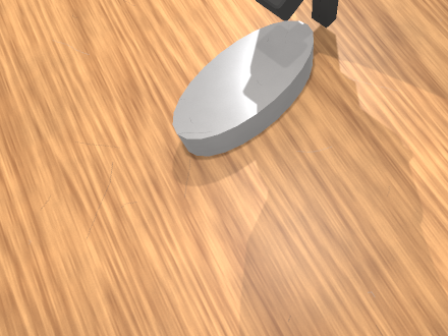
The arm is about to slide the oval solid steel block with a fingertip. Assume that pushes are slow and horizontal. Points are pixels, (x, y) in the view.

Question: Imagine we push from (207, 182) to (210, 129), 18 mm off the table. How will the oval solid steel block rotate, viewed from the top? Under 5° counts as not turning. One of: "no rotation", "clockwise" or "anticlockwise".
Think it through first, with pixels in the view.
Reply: In the view, it goes mostly up.
The center of mass is at (249, 87).
The push's line passes left of the center of mass.
Pushing up, left of the center of mass, turns it clockwise.
Answer: clockwise
